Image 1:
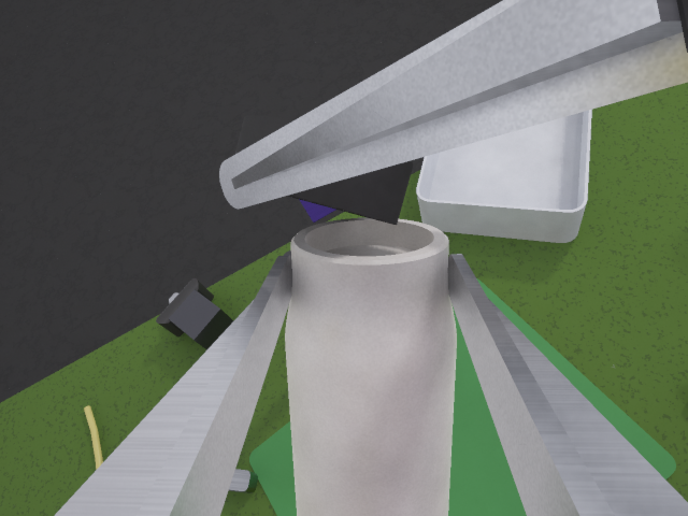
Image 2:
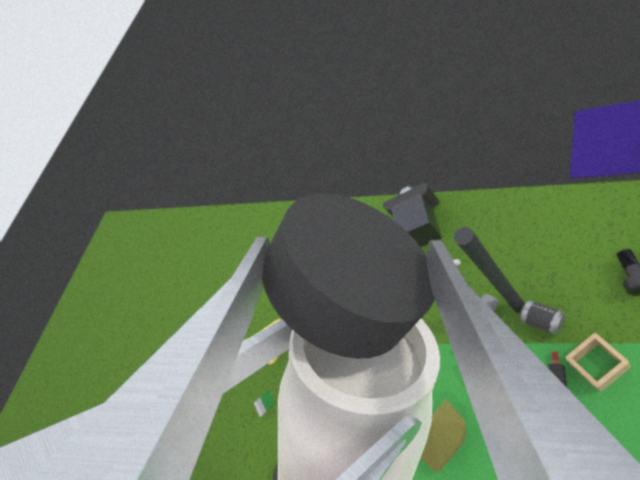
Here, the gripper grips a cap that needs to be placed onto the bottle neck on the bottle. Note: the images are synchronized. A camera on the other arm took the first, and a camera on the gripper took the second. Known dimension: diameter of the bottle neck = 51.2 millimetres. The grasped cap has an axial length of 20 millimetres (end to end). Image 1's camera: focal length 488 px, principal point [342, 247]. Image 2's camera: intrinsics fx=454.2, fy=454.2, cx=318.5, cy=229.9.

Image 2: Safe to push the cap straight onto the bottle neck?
Not yet. Tilt the cap's back end 21° to the left, pivoting on its leading end. Shift the cap 12.3 mm to the right and 13.2 mm nearer to the camera. Then guide it straight on.
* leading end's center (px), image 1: [313, 203]
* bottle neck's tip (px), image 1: [369, 235]
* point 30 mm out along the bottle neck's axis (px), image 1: [368, 142]
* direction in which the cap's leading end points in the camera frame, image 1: [-0.26, 0.96, 0.07]
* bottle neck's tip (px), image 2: [364, 343]
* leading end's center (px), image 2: [336, 288]
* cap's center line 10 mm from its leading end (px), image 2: [349, 270]
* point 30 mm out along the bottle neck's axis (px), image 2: [375, 279]
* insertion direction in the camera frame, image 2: [-0.05, 0.80, 0.60]
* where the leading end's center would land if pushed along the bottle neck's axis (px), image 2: [334, 309]
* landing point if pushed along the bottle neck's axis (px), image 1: [315, 234]
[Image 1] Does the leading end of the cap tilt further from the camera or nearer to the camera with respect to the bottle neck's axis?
nearer
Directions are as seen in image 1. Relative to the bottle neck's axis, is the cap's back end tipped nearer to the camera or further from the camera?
further
